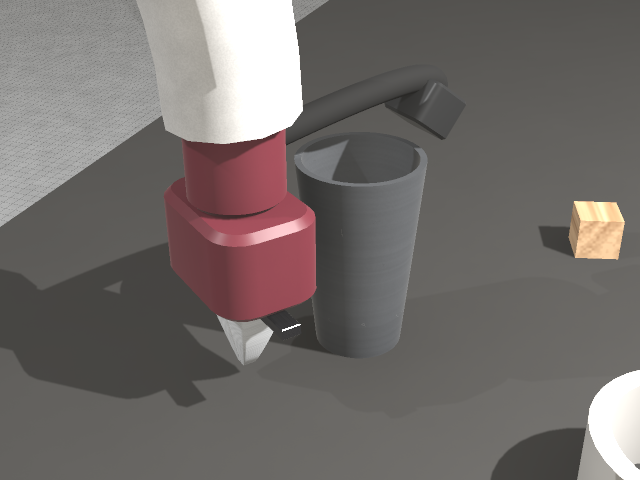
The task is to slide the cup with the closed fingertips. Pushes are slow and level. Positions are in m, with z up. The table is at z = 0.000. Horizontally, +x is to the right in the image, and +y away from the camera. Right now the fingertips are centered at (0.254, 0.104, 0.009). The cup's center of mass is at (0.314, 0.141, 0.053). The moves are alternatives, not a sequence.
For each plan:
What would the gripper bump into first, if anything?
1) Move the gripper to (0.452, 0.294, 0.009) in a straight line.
The cup
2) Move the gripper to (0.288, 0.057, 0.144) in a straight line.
Nothing
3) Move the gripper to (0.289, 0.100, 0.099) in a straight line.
The cup
